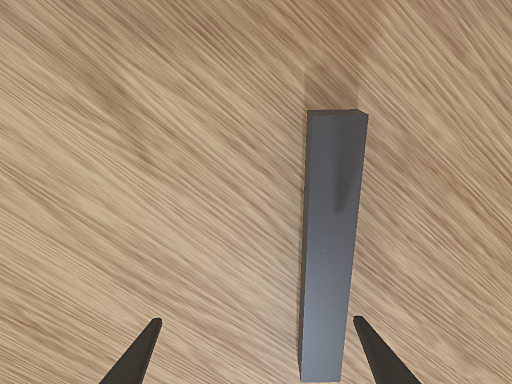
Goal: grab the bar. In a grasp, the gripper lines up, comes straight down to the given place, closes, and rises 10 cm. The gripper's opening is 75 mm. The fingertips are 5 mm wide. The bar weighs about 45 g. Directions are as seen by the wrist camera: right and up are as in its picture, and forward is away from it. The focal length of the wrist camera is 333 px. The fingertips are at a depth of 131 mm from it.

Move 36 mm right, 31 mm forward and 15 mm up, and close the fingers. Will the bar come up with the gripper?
Yes

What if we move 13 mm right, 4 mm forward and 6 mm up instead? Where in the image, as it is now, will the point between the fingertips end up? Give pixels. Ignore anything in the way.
[290, 301]

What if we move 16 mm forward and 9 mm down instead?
[257, 327]

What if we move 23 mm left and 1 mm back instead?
[197, 320]

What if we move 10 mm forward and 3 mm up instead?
[257, 303]

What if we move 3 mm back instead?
[257, 323]

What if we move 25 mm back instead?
[258, 350]
